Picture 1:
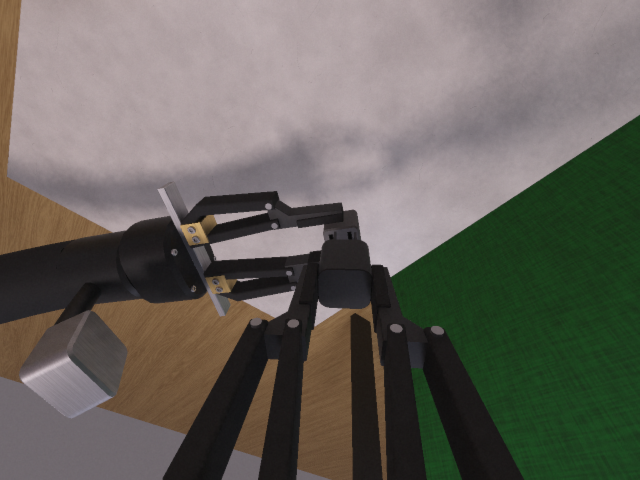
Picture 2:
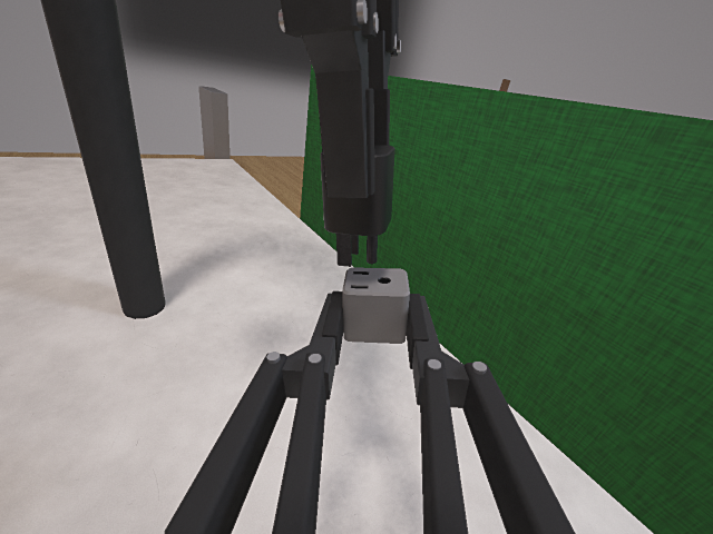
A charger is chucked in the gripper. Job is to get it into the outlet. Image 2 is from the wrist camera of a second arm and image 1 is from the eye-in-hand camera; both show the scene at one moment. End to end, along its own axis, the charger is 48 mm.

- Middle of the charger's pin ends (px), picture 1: (344, 242)
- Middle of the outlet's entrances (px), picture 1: (341, 244)
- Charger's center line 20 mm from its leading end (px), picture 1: (344, 259)
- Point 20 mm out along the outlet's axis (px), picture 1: (341, 260)
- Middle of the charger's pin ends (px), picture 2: (359, 260)
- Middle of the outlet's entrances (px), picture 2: (371, 280)
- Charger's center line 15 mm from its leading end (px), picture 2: (359, 230)
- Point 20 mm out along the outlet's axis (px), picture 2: (372, 239)
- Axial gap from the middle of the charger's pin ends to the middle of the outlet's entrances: 0.83 cm
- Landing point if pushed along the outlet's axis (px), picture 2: (359, 276)
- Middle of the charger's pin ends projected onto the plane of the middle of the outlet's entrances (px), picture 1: (344, 236)

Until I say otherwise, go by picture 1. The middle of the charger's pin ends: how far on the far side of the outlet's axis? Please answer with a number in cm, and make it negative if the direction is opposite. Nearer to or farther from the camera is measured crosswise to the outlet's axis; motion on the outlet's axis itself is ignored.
-0.62

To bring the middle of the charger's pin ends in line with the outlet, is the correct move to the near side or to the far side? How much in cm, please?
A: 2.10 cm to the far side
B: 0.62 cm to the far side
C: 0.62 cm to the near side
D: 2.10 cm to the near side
B

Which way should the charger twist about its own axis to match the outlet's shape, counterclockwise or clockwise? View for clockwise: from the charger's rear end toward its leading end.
Counterclockwise
